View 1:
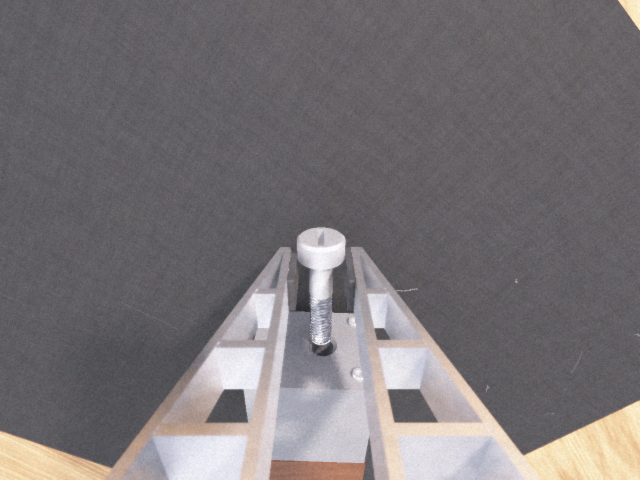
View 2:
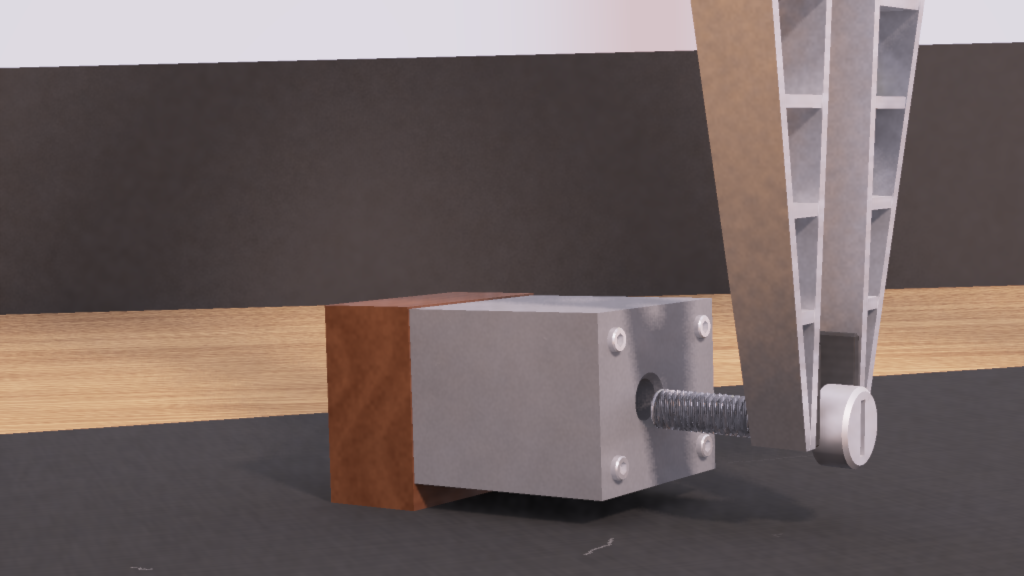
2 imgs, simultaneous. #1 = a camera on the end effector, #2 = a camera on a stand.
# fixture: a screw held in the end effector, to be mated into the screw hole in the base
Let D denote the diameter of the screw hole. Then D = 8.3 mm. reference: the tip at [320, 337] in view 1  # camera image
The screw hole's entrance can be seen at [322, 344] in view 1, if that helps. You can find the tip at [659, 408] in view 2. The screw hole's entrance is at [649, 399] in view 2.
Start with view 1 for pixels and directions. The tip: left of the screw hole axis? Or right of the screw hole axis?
Left
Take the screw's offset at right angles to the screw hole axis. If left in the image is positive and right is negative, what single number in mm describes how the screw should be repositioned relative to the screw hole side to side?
-0.7 mm
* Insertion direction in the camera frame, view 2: [-0.81, -0.01, 0.58]
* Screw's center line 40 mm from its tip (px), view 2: [850, 427]
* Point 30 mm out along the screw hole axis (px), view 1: [325, 280]
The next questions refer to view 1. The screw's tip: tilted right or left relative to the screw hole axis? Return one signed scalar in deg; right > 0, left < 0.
1.7
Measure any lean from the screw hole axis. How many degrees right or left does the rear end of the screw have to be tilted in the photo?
1.7° right.
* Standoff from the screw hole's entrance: 1.8 mm
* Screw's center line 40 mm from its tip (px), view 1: [321, 243]
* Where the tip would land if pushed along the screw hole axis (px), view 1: [320, 341]
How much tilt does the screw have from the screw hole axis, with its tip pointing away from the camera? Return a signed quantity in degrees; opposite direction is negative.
-2.3
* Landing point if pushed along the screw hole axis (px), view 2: [651, 408]
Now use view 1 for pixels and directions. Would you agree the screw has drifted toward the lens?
No
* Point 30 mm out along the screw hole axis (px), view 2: [787, 407]
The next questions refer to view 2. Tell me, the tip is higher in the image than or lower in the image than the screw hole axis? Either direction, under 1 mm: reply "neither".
Lower
